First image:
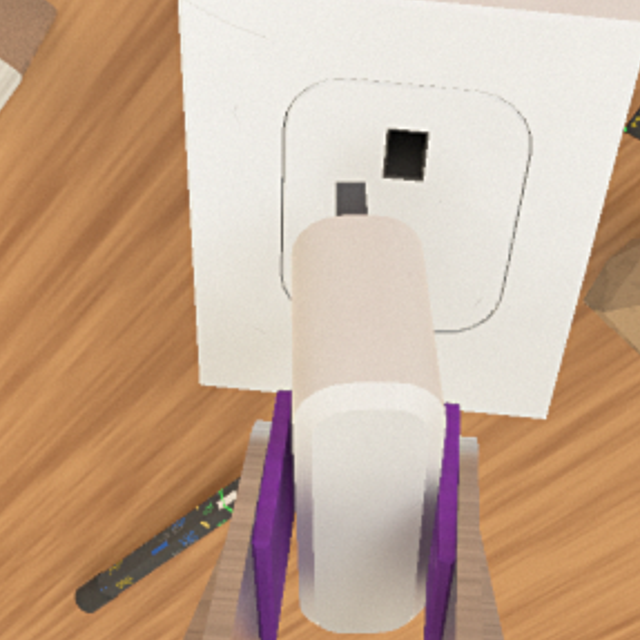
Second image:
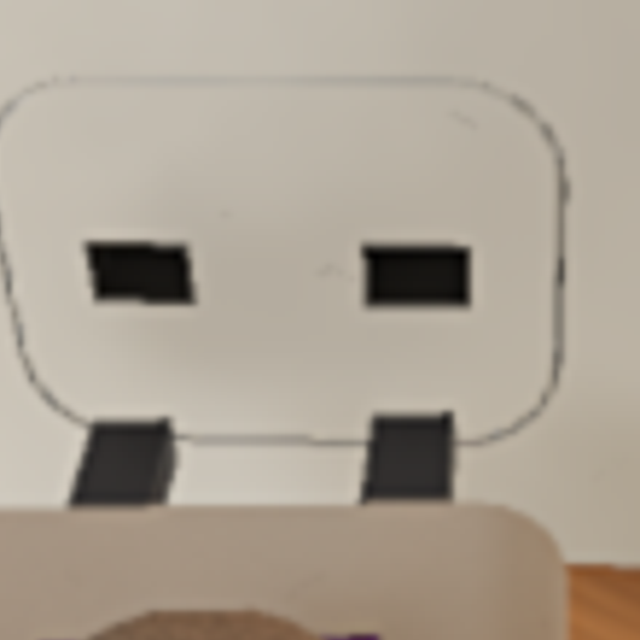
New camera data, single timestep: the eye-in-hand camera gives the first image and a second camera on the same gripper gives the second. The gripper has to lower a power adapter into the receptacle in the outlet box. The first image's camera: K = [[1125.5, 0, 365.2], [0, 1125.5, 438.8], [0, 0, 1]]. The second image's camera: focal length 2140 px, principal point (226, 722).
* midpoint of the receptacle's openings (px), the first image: (398, 217)
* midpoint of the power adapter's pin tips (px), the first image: (349, 261)
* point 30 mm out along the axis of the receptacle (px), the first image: (387, 351)
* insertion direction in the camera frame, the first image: [0.07, -0.73, 0.68]
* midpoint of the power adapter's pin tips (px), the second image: (274, 433)
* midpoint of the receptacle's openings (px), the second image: (277, 275)
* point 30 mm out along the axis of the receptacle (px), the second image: (226, 549)
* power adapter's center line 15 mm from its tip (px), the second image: (249, 554)
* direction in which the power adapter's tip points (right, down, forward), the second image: [0.13, -0.68, 0.72]
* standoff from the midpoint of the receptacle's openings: 11.0 mm
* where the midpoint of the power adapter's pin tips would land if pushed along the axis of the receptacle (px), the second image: (290, 340)
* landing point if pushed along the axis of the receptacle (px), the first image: (355, 216)

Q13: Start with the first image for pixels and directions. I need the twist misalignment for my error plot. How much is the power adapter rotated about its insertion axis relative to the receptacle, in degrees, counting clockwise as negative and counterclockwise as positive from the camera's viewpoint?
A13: 3°

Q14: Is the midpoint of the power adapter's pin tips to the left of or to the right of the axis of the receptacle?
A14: left

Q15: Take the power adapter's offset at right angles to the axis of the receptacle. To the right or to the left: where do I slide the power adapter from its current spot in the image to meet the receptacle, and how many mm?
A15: To the right, 6.6 mm

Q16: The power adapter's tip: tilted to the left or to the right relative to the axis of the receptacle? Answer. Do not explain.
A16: left

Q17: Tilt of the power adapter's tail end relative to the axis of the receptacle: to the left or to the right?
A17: right

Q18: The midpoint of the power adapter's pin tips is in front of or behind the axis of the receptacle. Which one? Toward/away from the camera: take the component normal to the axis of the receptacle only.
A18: behind

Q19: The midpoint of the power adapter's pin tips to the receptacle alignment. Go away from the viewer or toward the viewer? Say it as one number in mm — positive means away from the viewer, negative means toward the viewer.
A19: -0.7

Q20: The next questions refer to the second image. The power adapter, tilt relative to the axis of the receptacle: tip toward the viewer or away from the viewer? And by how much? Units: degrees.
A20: 7 degrees away

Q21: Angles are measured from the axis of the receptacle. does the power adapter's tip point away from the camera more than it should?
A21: yes

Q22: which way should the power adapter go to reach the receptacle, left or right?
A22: left

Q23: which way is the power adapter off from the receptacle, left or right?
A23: right
